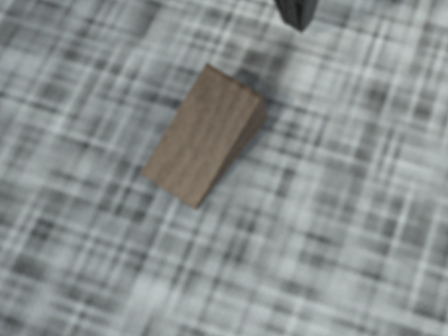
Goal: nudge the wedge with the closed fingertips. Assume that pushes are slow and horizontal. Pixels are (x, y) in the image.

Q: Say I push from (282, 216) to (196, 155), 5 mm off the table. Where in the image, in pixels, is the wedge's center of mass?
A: (212, 127)

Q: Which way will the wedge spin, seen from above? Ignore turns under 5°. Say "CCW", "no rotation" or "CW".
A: CW
